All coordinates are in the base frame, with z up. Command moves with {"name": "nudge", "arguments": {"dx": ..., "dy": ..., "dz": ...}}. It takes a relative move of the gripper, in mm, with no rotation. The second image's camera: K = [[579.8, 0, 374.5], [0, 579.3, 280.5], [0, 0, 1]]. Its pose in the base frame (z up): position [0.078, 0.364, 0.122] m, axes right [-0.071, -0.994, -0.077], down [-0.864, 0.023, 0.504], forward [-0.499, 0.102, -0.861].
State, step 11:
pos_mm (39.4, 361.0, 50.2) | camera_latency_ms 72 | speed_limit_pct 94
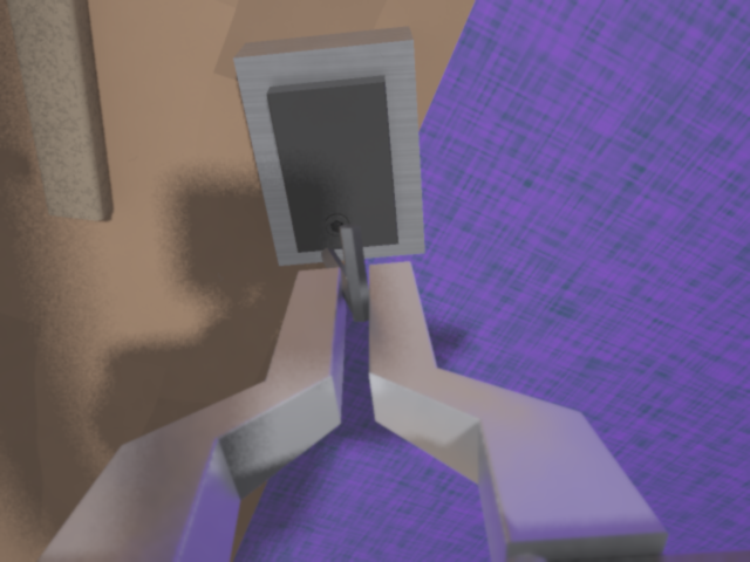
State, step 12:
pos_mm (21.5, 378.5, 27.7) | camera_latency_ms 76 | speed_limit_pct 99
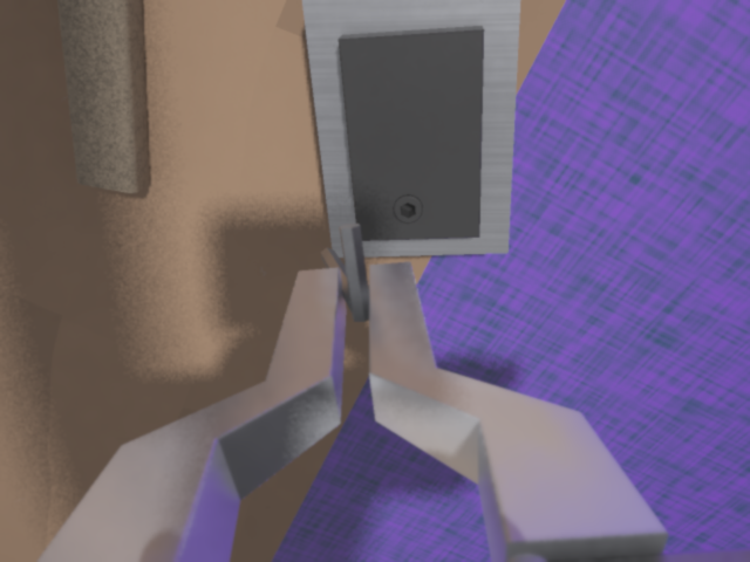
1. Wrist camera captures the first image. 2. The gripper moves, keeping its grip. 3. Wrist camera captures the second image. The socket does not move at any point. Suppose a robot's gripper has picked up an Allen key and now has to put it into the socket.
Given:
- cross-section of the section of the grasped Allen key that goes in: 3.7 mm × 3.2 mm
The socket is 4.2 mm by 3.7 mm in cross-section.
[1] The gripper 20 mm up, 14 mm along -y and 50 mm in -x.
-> {"name": "nudge", "arguments": {"dx": -50.0, "dy": -14.0, "dz": 20.0}}

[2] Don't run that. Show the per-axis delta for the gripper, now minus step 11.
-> (-17.9, 17.5, -22.5)
